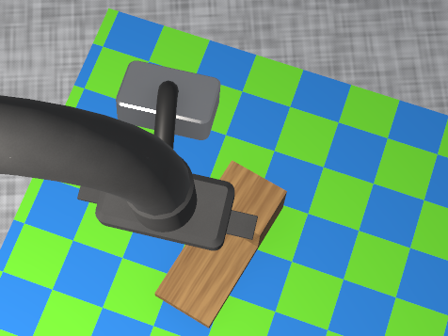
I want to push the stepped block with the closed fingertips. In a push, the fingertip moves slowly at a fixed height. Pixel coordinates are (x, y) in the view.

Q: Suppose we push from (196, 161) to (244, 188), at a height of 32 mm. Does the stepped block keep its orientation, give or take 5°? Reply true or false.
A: false
